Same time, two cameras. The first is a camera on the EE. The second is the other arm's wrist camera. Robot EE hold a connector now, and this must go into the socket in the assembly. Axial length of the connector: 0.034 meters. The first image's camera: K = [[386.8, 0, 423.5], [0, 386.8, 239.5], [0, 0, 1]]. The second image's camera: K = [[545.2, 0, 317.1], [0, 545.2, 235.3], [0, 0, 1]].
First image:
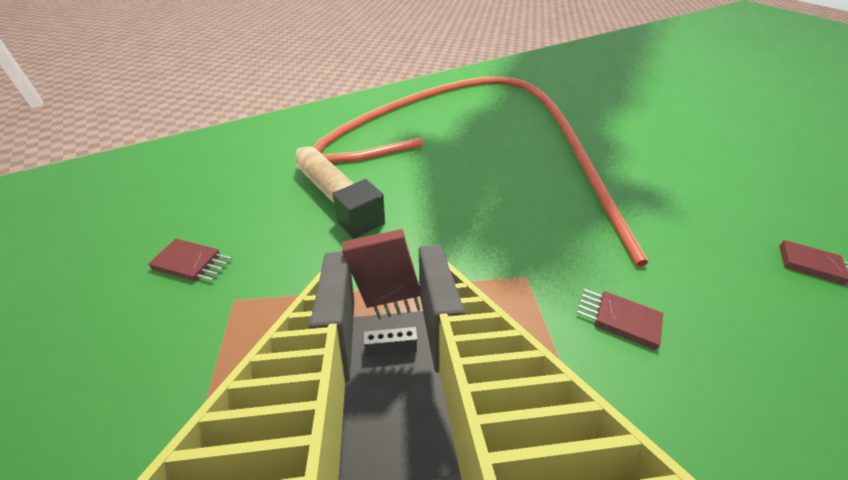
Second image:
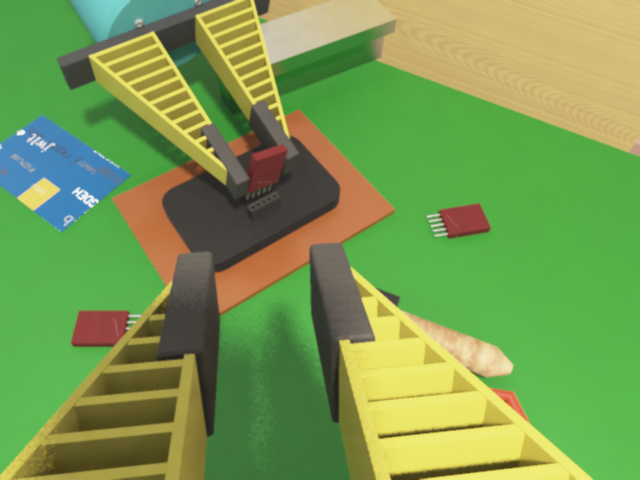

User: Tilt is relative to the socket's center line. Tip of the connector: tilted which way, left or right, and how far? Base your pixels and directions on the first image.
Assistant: 12° to the right

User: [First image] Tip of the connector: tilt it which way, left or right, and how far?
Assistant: 12° to the left

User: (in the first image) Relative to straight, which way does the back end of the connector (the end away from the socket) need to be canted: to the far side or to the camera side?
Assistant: Camera side

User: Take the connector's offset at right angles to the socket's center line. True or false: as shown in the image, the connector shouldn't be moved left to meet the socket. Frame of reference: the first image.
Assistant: False

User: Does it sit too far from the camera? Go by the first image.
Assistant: Yes.

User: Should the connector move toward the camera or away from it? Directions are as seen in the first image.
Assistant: toward

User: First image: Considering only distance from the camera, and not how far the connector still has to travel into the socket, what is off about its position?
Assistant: It is too far from the camera
